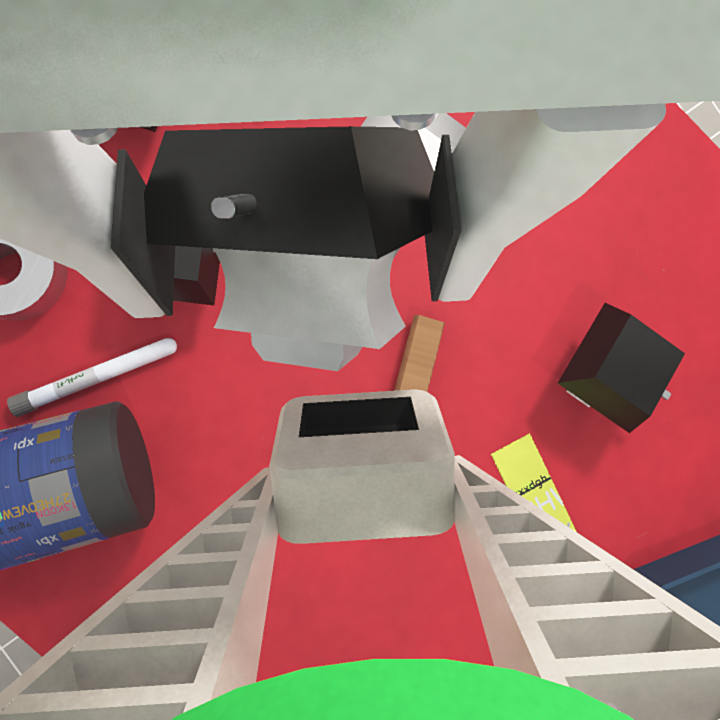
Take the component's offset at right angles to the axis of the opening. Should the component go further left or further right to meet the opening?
right
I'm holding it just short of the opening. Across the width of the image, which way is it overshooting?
To the left.
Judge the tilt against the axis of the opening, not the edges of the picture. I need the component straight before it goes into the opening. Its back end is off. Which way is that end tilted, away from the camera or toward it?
Away from the camera.
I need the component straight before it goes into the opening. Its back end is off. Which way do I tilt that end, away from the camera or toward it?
Toward the camera.
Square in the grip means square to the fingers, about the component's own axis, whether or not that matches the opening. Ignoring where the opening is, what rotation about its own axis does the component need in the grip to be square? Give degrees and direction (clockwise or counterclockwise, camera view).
26° counterclockwise
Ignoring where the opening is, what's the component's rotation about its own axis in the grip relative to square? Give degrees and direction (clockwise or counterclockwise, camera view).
26° clockwise
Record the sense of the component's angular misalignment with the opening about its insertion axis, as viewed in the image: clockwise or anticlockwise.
clockwise
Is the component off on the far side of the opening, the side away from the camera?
Yes
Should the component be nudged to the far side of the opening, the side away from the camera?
No
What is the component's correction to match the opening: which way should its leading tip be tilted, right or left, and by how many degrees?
Right, 2 degrees
